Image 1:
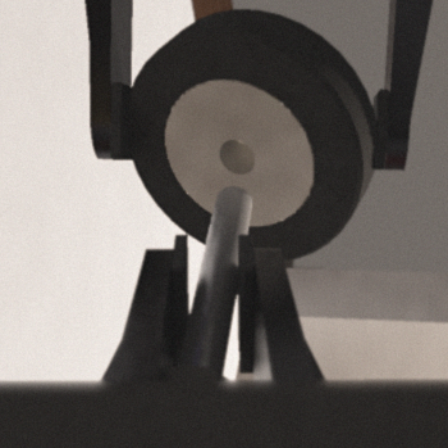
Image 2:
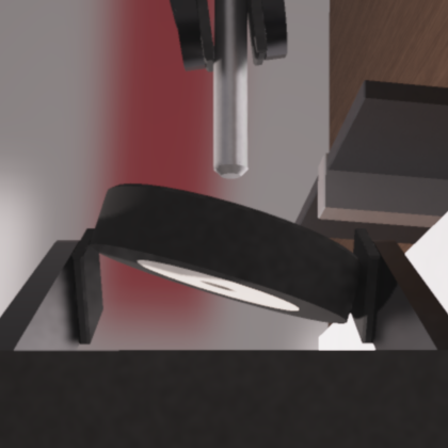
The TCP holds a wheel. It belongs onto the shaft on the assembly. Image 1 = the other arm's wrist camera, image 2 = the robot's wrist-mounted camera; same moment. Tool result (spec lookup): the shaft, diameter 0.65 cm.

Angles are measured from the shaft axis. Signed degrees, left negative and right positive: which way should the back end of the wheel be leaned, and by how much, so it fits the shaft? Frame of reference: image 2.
+17°
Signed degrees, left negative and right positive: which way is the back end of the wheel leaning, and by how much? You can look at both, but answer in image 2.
-17°
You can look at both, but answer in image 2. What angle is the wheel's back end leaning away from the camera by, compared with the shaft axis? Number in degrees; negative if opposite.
1
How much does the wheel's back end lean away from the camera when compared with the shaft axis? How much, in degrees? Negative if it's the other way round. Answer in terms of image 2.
1
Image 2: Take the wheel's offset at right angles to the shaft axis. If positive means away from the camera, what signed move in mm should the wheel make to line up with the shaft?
+1.9 mm
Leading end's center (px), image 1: (237, 157)
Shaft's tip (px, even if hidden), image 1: (235, 197)
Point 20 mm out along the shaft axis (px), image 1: (246, 141)
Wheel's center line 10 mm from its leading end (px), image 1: (256, 133)
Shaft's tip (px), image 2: (230, 176)
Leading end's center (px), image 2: (234, 229)
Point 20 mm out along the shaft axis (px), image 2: (230, 281)
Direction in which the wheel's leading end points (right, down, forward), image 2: [0.28, -0.95, 0.12]
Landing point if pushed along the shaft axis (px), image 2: (234, 173)
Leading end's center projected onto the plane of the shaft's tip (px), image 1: (230, 188)
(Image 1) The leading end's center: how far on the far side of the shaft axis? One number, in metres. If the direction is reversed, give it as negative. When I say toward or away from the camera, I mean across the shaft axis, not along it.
-0.0018
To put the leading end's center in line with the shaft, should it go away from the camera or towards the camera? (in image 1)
Away
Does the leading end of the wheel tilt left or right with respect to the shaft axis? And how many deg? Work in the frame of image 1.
16° left
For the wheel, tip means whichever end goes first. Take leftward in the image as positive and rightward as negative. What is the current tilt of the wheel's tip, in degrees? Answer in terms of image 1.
16°
